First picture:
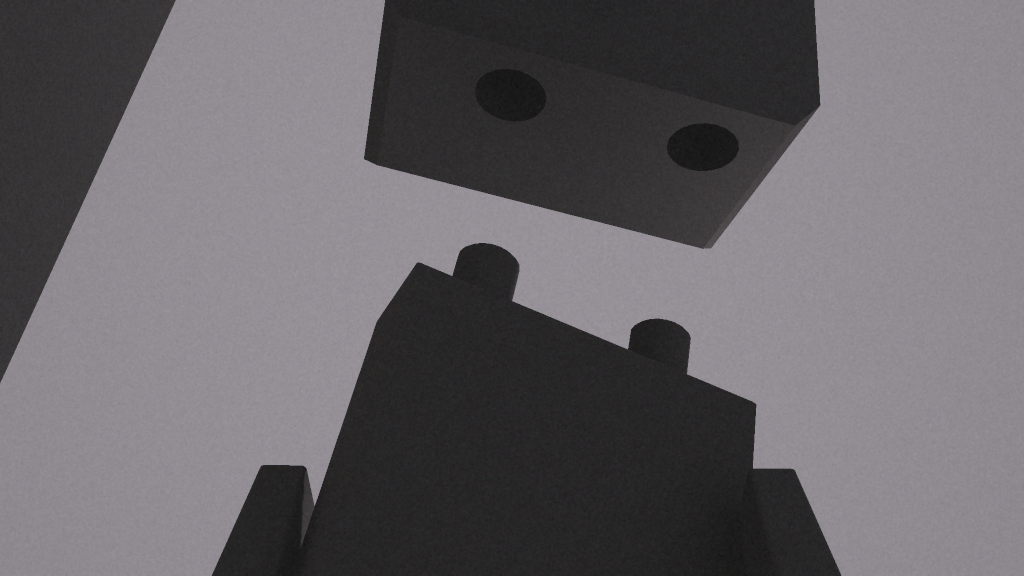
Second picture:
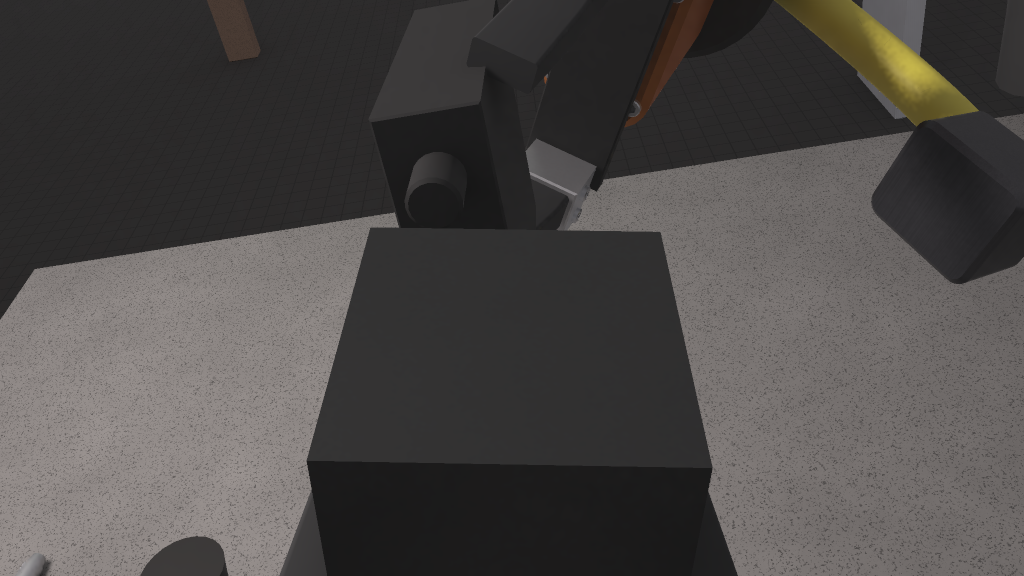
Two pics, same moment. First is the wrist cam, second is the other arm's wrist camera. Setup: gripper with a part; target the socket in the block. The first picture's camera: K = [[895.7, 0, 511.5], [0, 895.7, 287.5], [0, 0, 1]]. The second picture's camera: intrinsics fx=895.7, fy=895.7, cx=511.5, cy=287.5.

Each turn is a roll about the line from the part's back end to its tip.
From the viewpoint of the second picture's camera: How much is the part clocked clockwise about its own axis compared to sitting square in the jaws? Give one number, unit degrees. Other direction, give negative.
-25
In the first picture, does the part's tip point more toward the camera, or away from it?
Away
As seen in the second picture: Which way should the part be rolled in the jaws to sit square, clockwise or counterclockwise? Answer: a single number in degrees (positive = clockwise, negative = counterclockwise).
25
